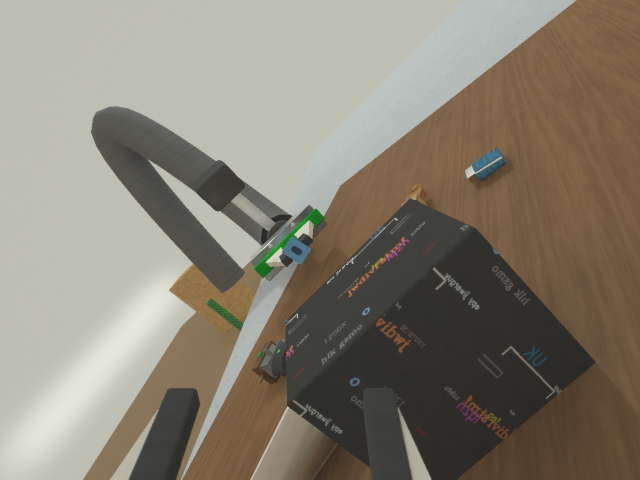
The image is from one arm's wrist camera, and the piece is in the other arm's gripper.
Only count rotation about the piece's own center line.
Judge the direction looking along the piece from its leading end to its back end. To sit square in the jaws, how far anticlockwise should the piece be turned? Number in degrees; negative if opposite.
-12
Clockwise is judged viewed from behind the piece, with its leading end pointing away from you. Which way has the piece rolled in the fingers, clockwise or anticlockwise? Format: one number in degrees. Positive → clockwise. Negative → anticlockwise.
12
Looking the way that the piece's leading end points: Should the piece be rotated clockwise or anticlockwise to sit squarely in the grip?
anticlockwise
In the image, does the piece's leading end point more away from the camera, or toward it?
toward
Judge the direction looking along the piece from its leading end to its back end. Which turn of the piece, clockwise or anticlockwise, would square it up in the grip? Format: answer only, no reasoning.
clockwise
